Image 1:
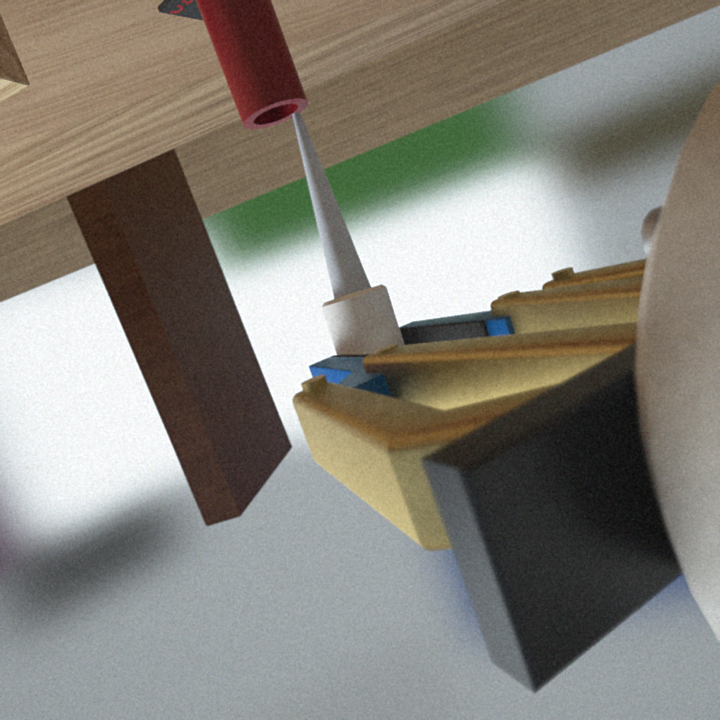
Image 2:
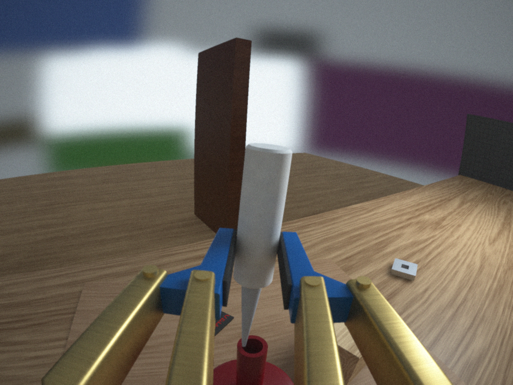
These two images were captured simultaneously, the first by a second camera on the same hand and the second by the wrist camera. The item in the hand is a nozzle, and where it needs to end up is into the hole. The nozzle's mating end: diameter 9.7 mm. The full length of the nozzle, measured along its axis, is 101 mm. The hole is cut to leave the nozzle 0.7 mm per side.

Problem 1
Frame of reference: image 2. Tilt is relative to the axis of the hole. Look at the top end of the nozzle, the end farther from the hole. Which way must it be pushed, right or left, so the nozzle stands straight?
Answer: Left
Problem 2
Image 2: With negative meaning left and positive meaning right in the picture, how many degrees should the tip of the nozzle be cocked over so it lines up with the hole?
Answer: 3°
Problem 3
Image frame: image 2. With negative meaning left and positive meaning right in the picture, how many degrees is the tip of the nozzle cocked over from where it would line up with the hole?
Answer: -3°
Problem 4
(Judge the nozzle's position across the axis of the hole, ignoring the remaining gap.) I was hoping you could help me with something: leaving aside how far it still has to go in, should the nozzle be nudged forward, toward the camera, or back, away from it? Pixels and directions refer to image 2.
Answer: back
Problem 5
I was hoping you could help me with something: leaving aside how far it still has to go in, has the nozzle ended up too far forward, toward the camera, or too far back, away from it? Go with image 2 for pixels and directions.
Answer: forward
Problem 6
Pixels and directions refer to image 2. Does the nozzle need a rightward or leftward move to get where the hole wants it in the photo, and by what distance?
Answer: Rightward, 4.6 mm
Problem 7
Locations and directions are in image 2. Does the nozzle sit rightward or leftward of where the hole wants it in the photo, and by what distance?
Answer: Leftward, 4.6 mm
